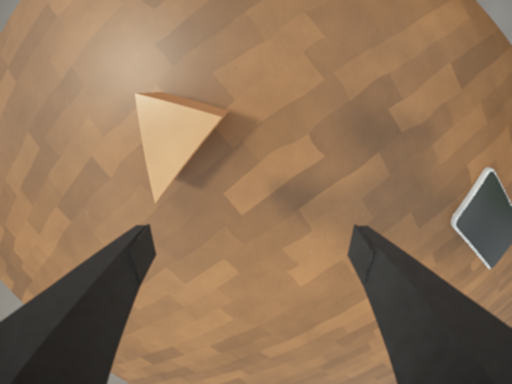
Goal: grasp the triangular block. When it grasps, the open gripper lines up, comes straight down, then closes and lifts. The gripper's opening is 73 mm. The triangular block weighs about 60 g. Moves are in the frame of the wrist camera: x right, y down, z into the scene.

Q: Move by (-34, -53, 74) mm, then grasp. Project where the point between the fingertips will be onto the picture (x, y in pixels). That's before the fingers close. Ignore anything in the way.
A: (202, 138)

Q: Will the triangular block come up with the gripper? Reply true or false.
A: true
